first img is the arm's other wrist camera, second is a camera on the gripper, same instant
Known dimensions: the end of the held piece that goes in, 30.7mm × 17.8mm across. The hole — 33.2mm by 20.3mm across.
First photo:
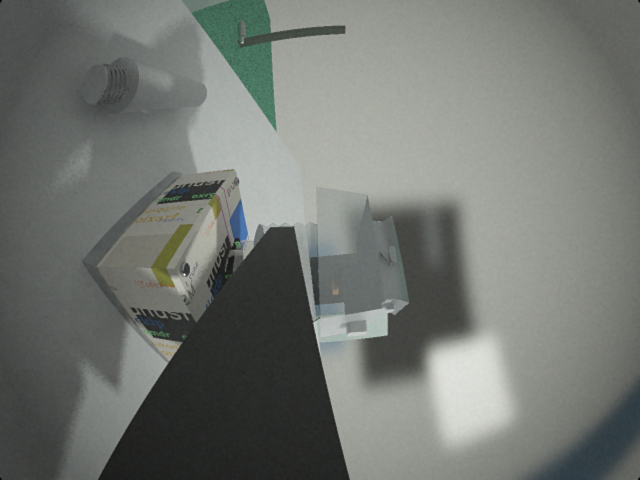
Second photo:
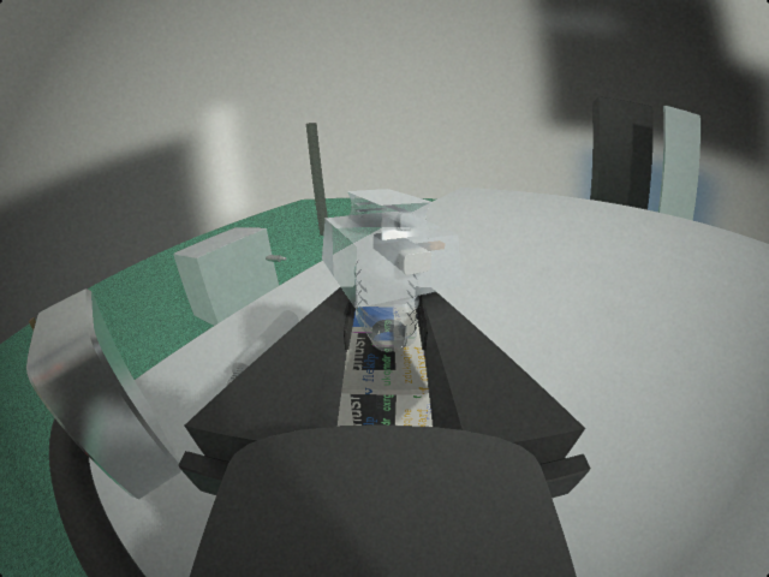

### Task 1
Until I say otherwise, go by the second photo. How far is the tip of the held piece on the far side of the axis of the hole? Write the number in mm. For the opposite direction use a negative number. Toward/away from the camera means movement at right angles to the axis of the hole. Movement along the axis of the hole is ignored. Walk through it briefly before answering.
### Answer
The second photo: leading end at (384, 335), hole at (389, 334)
The first photo: leading end at (239, 270), hole at (235, 264)
Let g be the gap along the axis, d the offset away from the second photo's camera, and s the offset to the right in the second photo
s ≈ -2.6 mm
In the second photo it looks -0.8 mm out along the axis: 0.82 g + 0.58 d + 0.01 s = -0.8
In the first photo it looks 3.1 mm across the axis (down is positive): -0.66 d + 0.76 s = 3.1
Solving: g = 4.5 mm, d = -7.7 mm
So: -7.7
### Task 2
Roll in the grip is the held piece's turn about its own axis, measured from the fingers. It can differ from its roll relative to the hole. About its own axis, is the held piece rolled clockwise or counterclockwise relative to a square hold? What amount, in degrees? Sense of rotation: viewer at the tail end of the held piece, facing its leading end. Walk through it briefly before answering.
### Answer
Across its leading end, its midline runs from (370, 339) to (398, 332)
Square in the fingers, that would run from (369, 335) to (399, 335)
So it's rolled about 24° counterclockwise
So: 24° counterclockwise
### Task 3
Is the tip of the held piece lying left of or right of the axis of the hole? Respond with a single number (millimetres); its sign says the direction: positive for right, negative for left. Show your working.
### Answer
Leading end at (384, 335), hole at (389, 334)
Gap along the axis ≈ 4.5 mm
Pushed straight in, it lands at (384, 342)
Its miss has a component of 4.6 px left
Scale that way ≈ 1.75 px/mm
Offset = 4.6 / 1.75 = 2.6 mm
So: -2.6
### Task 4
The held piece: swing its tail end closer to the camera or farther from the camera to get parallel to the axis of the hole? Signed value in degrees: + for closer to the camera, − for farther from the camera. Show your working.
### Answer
If it were straight, the held piece would be seen about 55° from end-on
It's seen about 55° from end-on
Its tail end leans 55 - 55 = 0°
So: 0
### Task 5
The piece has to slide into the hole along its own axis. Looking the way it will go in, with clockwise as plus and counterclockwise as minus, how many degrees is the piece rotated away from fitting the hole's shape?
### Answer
-24°
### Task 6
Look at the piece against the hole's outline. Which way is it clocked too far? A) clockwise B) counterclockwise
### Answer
B
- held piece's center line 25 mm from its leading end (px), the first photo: (289, 269)
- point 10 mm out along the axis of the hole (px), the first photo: (253, 264)
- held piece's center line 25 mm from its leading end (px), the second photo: (384, 295)
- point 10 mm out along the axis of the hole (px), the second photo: (389, 319)
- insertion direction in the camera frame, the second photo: [0.00, 0.90, 0.44]
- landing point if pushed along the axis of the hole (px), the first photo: (230, 270)
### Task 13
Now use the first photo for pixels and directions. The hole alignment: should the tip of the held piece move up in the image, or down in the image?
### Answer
up
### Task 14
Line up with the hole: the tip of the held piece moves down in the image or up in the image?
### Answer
up
